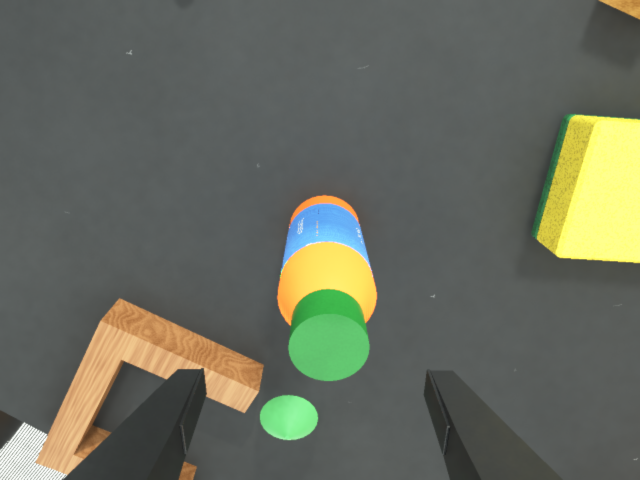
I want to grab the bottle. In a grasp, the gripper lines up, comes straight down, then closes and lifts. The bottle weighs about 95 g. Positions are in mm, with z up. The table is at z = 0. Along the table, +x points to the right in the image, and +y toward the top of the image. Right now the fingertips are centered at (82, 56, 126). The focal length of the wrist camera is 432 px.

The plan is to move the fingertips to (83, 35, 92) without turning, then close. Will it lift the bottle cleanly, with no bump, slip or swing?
No

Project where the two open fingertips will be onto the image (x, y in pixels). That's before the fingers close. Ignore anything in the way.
(231, 365) and (402, 366)
